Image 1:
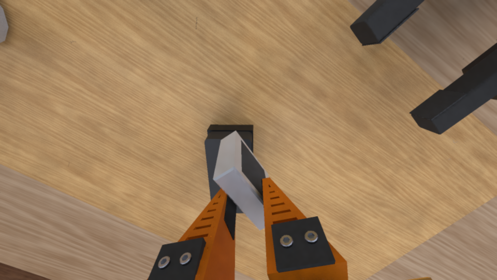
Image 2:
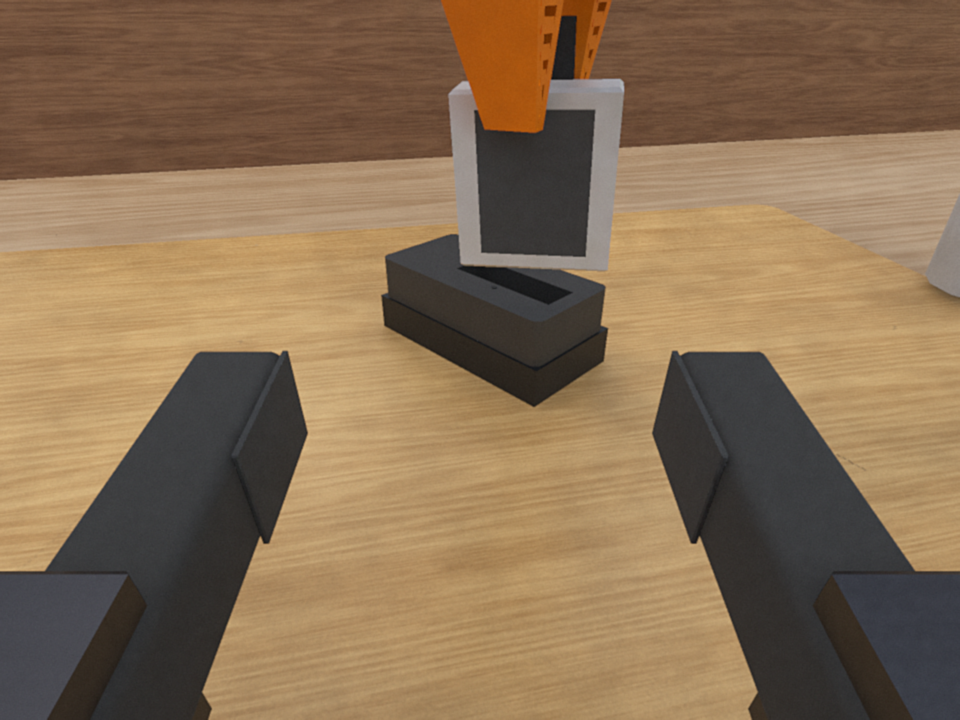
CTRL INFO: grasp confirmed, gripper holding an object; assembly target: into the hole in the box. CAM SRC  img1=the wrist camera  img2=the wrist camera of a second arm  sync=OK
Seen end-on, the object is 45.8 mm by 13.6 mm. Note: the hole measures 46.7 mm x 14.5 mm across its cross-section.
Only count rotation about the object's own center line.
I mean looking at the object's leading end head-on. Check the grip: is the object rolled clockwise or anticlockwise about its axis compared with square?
Clockwise

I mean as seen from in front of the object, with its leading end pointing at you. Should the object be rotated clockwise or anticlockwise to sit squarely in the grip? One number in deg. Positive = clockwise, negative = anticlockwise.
-18.8

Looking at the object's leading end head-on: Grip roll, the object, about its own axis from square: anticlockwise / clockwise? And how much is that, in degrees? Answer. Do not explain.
18.8° clockwise
